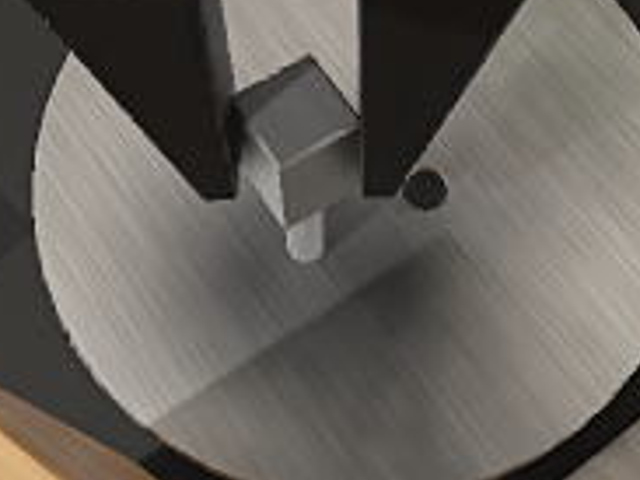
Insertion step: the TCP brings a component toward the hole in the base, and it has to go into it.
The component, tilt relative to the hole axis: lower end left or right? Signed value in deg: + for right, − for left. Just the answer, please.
-0.4
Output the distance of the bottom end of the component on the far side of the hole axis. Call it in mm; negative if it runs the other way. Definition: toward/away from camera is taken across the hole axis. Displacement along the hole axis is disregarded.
-9.0
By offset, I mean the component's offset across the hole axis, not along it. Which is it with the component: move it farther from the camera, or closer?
Move it farther from the camera, 9.0 mm.
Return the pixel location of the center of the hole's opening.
(425, 188)
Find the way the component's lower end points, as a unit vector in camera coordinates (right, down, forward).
[-0.01, 0.50, 0.87]
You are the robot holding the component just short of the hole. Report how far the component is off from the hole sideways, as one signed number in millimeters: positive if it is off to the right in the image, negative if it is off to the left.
-16.5 mm
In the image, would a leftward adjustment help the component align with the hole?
No
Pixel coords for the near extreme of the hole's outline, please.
(425, 208)
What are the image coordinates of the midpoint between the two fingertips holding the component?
(299, 162)
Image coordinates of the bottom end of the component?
(306, 245)
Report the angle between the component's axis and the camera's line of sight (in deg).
23.2
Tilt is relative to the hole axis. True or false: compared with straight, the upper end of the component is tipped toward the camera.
False
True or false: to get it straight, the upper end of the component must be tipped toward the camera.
True
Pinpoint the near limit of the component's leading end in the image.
(305, 262)
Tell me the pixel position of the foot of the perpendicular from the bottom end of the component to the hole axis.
(425, 187)
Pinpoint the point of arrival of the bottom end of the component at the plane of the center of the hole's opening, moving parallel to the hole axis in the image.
(306, 246)
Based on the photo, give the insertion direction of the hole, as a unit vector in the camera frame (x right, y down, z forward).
[0.00, 0.41, 0.91]
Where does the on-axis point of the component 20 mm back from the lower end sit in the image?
(300, 179)
